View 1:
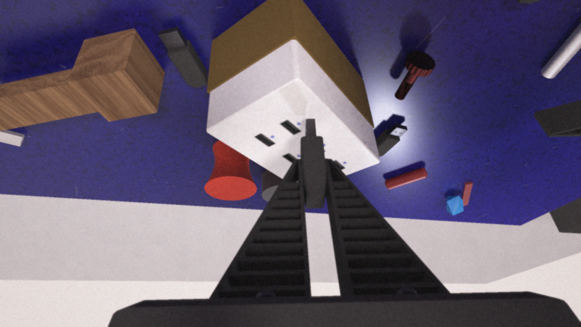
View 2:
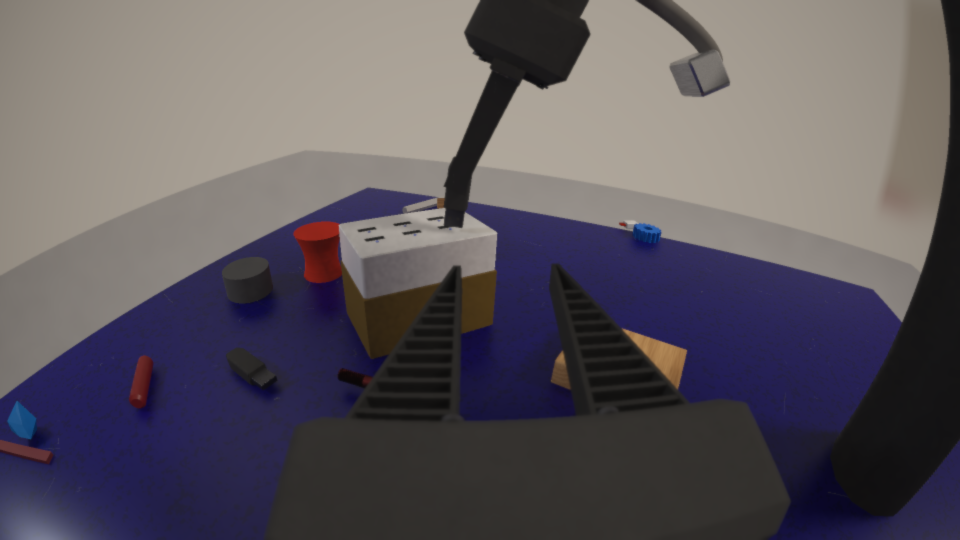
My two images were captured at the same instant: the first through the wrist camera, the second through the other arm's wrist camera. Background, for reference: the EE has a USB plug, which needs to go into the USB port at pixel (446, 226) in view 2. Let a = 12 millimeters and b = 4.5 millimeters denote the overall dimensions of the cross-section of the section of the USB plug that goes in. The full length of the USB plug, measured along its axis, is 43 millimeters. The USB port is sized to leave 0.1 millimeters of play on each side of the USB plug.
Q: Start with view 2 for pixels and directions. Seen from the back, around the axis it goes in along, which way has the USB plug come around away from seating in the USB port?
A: Clockwise

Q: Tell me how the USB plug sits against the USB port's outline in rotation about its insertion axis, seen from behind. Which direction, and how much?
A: Clockwise, 36 degrees

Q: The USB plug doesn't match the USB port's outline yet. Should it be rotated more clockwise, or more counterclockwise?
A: It should be rotated more counterclockwise.

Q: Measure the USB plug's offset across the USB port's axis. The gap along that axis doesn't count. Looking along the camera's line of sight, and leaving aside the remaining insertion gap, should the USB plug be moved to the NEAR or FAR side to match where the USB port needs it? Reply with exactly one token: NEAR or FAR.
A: FAR

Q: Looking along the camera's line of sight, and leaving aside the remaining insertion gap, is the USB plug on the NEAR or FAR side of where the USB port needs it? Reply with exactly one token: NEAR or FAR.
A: NEAR

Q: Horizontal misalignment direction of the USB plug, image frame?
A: right

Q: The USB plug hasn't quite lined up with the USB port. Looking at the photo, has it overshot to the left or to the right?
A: It has overshot to the right.

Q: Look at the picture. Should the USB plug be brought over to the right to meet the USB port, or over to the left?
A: left

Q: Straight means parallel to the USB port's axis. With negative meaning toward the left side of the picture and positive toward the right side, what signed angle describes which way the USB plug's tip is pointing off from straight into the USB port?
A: -5°
